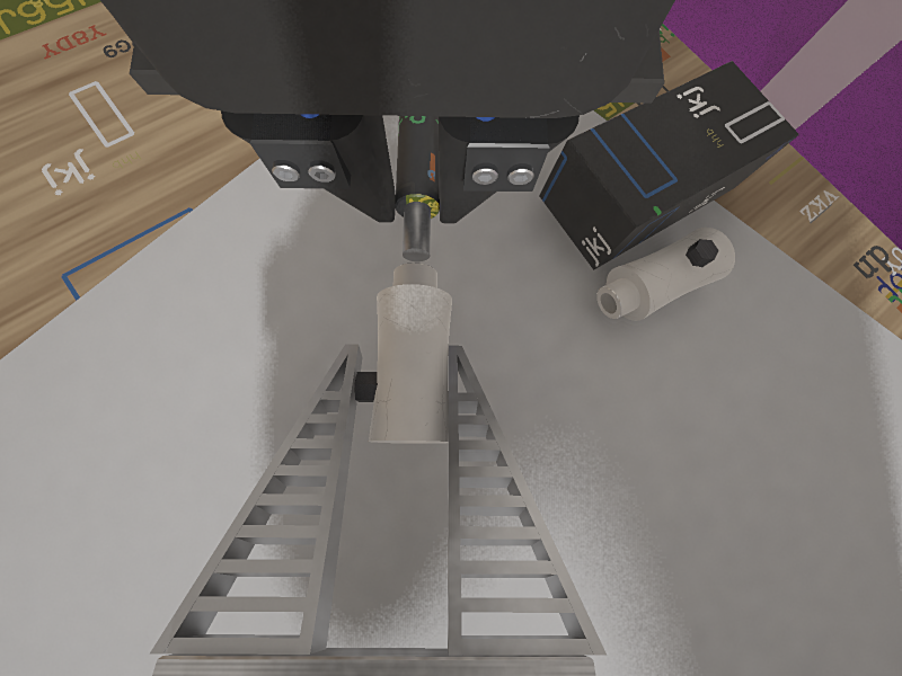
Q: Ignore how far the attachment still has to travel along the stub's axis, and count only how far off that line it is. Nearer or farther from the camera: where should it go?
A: nearer

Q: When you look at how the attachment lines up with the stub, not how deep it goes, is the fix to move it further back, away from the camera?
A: No

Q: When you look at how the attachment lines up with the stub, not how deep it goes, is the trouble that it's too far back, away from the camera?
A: Yes
